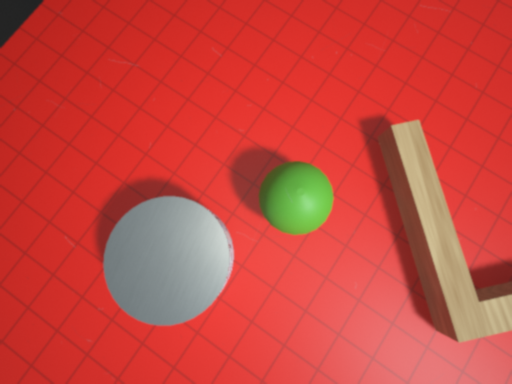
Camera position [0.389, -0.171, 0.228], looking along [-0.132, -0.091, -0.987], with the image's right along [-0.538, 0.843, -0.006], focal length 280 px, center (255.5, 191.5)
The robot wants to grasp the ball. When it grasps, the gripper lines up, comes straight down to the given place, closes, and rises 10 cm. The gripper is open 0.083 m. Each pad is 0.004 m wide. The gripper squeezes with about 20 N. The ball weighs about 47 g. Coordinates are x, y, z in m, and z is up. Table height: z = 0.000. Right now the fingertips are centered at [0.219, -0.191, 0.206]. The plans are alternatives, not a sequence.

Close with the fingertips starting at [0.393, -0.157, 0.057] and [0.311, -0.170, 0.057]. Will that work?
No.

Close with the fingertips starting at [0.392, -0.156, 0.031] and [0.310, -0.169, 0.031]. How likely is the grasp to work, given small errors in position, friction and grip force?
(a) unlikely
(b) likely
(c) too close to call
b
